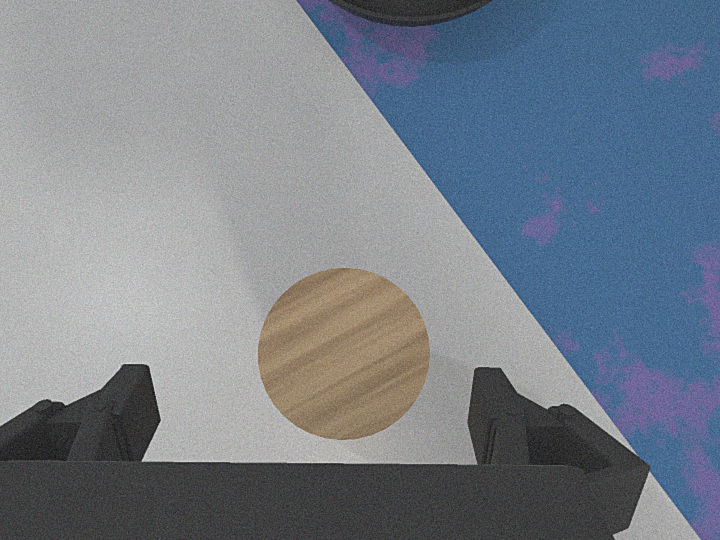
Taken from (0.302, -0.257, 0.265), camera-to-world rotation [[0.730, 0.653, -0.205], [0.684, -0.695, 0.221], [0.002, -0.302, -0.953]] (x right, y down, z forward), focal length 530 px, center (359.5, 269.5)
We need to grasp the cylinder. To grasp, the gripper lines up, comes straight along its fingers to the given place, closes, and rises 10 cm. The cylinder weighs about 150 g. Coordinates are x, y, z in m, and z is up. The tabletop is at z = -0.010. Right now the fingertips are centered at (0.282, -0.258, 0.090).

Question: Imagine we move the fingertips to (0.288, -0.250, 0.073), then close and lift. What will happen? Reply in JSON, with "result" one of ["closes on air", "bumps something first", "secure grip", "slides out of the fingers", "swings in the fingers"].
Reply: {"result": "secure grip"}

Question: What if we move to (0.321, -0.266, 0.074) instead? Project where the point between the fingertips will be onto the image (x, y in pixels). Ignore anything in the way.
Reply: (382, 498)

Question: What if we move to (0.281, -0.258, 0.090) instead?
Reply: (309, 391)
